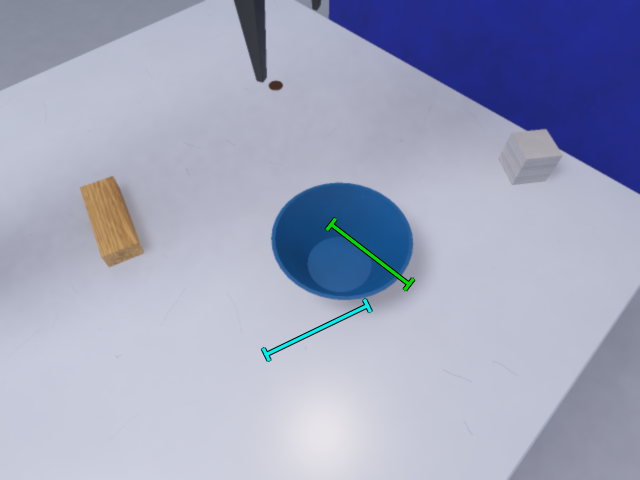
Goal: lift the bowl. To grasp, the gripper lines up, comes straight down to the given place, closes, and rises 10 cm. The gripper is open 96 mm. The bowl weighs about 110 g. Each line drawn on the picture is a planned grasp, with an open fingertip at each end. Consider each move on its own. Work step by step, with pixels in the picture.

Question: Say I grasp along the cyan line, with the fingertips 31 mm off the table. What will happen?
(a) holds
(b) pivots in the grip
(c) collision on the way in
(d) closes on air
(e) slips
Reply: Open fingertips: (266, 354) and (367, 305)
Way in: a finger hits the bowl at (374, 290).
Answer: c

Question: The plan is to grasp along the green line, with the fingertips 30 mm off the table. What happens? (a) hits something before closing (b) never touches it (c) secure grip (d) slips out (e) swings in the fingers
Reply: Open fingertips: (331, 224) and (409, 284)
Way in: clear.
The fingers overlap it by 22 mm from their tips.
Width at the pads: 19 mm
Once gripped, the pads press on it about 25° from head-on.
Weight: about 110 g
Center of mass: (340, 253), 56 mm horizontally from the middle of where it's gripped
That's more twist than the pads can resist.
Answer: e
